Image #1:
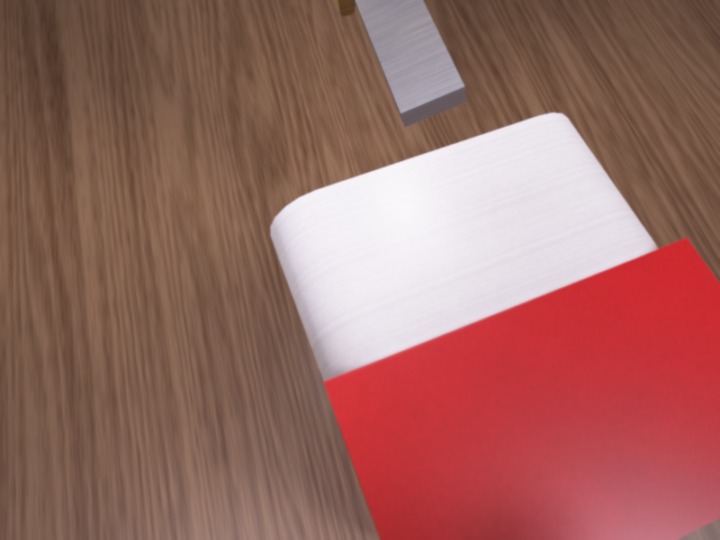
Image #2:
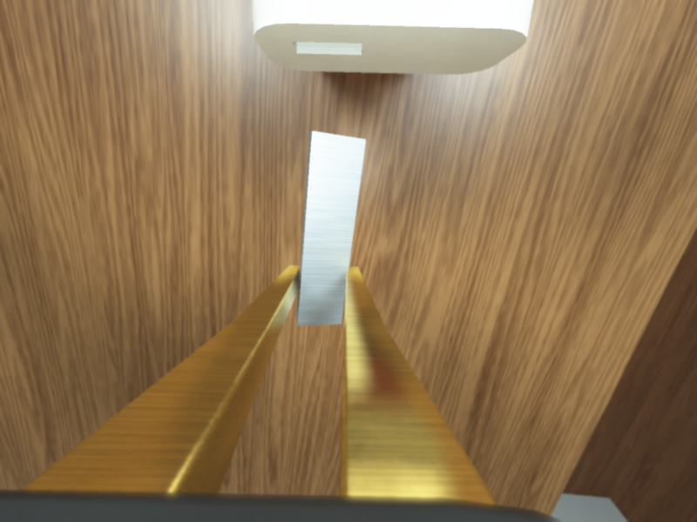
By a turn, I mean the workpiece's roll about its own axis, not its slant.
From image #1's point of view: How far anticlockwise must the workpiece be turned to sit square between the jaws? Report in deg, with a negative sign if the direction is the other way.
-16
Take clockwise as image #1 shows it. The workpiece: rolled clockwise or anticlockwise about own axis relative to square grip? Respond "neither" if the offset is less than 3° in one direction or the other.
anticlockwise
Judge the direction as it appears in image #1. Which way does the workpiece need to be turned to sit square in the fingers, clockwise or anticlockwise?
clockwise
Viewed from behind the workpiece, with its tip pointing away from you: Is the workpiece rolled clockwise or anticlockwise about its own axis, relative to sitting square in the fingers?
clockwise
